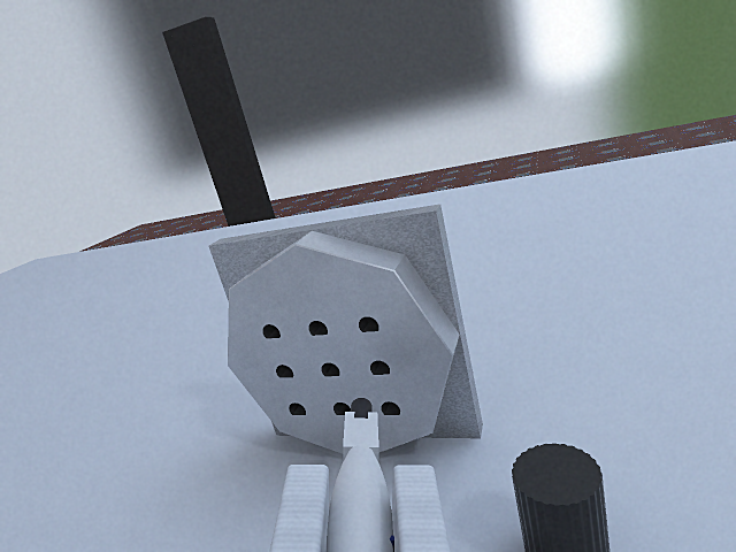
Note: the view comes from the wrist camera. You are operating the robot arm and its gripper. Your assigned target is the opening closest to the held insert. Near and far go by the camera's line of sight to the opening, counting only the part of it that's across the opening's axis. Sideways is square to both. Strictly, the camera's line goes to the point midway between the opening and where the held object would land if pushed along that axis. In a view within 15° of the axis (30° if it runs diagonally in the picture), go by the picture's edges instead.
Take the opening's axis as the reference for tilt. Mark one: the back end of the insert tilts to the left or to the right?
right
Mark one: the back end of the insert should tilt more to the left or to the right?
left
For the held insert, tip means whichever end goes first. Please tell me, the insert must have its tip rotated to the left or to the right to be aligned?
To the right.
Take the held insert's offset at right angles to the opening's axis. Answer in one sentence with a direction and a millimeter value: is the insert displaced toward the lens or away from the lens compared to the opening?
It is displaced 2.6 mm away from the lens.
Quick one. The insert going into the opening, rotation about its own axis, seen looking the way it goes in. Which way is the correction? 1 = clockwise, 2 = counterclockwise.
2
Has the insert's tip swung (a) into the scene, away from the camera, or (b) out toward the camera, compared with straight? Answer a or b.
a
